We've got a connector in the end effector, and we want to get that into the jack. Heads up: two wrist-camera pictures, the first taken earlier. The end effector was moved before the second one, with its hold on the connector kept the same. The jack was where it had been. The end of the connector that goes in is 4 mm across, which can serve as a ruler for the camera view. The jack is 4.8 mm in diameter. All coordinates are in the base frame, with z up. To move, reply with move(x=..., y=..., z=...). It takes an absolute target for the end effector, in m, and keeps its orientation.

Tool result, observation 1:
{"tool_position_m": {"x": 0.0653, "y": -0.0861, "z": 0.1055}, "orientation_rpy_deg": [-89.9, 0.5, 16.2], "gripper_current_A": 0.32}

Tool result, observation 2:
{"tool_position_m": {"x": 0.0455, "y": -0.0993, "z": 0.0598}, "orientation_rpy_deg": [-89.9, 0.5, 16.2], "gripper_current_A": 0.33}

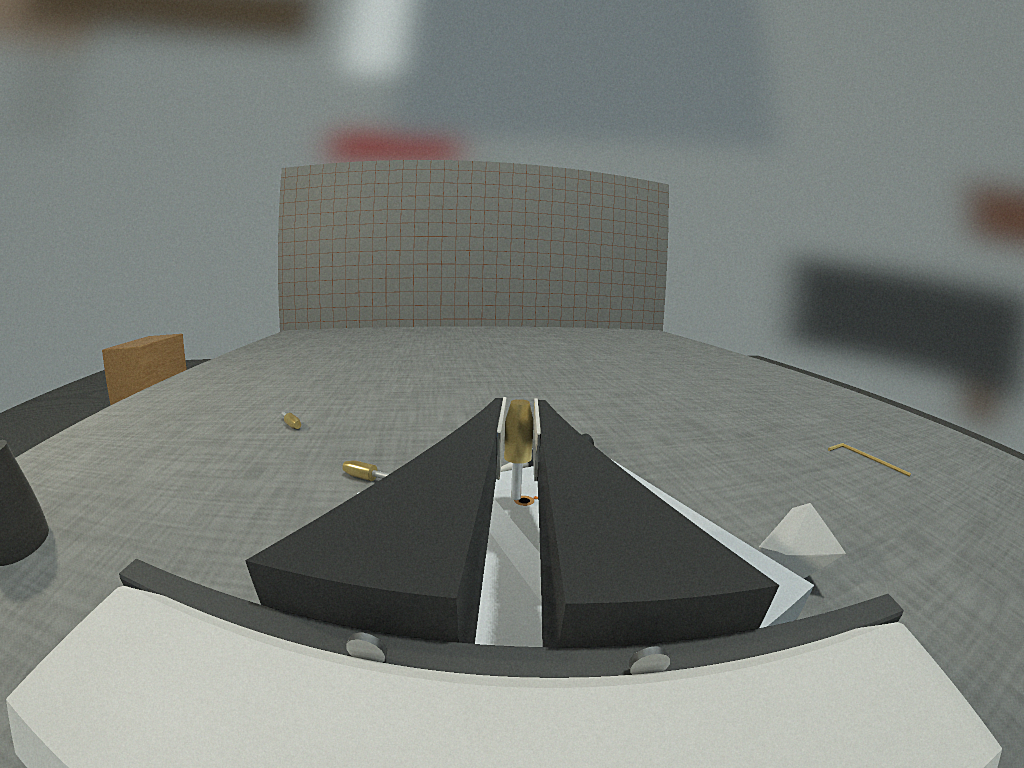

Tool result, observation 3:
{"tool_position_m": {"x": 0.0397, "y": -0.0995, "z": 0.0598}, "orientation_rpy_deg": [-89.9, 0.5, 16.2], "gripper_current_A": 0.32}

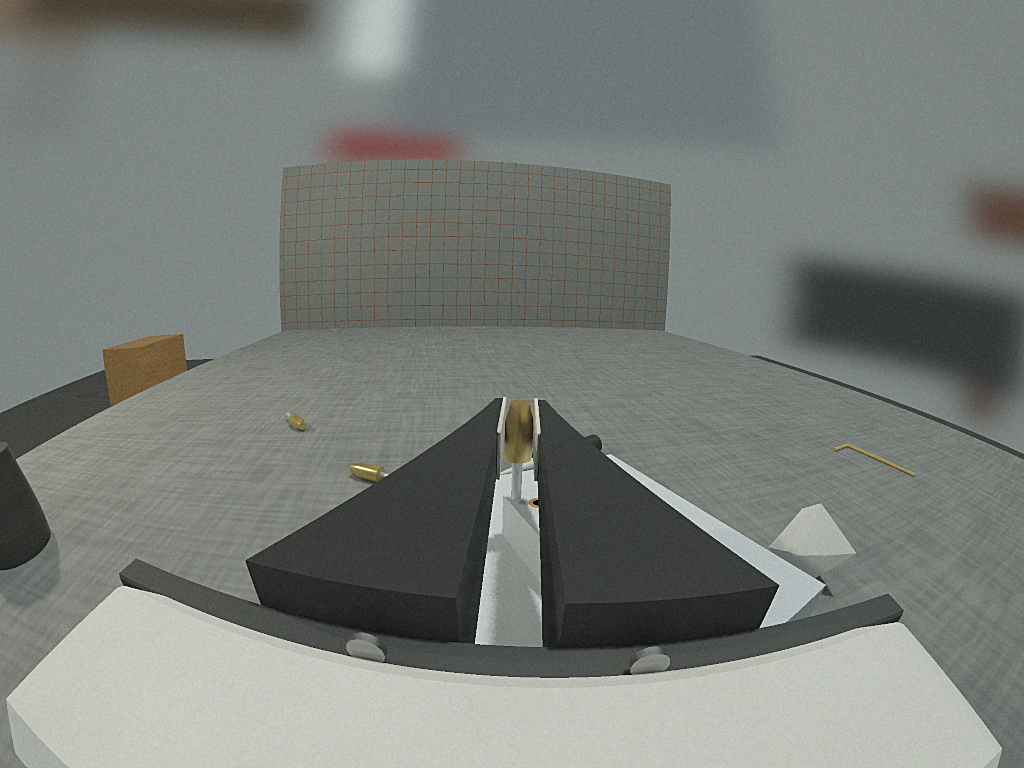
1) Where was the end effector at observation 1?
{"x": 0.0653, "y": -0.0861, "z": 0.1055}
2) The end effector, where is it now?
{"x": 0.0397, "y": -0.0995, "z": 0.0598}
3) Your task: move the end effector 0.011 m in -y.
move(x=0.0397, y=-0.1105, z=0.0598)
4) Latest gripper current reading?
0.32 A
